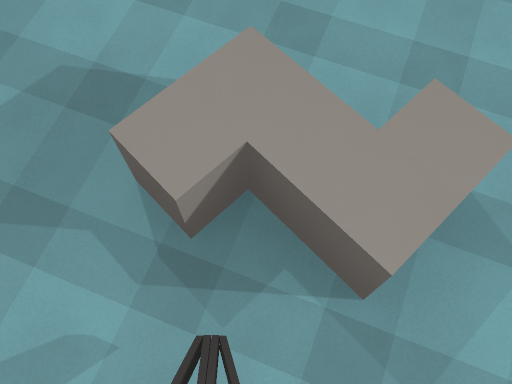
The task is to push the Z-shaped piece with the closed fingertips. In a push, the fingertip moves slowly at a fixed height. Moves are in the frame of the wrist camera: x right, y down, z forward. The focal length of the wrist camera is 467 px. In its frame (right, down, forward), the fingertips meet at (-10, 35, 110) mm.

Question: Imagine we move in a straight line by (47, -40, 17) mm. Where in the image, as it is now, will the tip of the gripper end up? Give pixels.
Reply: (389, 176)

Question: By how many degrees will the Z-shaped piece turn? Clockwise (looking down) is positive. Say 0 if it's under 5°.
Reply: -33
